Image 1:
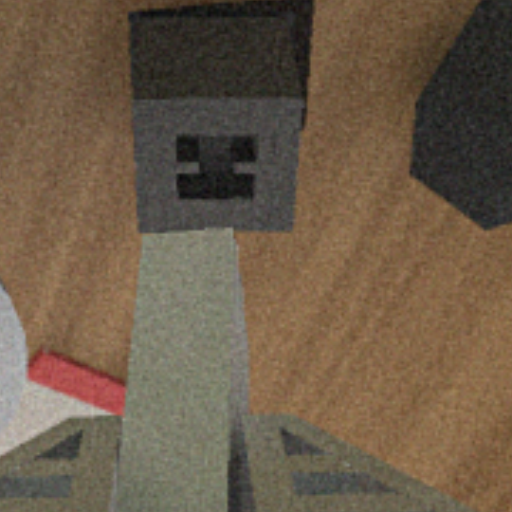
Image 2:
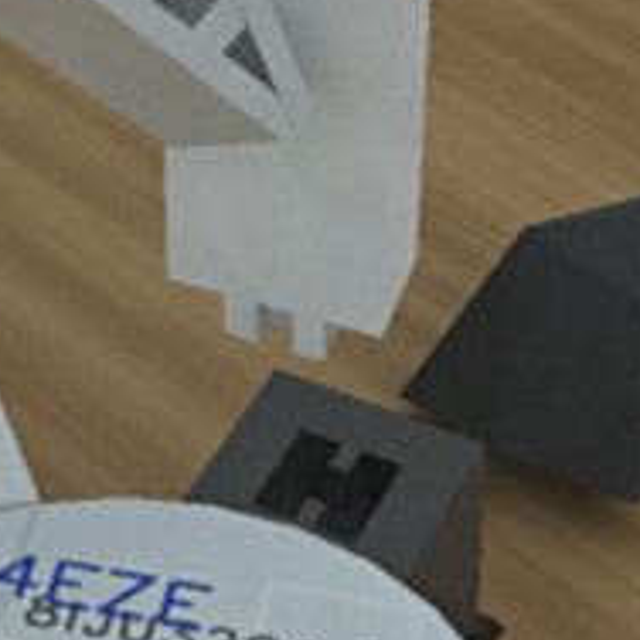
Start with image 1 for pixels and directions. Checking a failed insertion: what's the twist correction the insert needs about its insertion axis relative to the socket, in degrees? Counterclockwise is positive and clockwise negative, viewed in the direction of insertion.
-7°
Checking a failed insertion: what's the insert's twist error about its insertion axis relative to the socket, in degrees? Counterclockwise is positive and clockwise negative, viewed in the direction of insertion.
7°
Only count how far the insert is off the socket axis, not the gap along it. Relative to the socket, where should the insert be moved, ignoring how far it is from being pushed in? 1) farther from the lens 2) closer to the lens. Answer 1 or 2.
1
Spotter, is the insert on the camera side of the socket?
Yes
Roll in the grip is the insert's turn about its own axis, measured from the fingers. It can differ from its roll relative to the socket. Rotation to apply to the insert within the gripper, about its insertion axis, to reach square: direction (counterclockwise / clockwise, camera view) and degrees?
clockwise, 8°
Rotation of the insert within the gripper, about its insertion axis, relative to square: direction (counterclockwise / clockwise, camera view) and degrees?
counterclockwise, 8°
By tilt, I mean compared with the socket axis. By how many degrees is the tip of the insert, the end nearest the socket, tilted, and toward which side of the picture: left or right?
3° to the right
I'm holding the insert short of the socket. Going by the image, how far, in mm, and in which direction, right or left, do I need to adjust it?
2.5 mm, right
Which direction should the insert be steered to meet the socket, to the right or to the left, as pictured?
It should be steered to the right.
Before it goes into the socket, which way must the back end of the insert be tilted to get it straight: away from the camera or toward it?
The back end must be tilted 2° toward the camera.
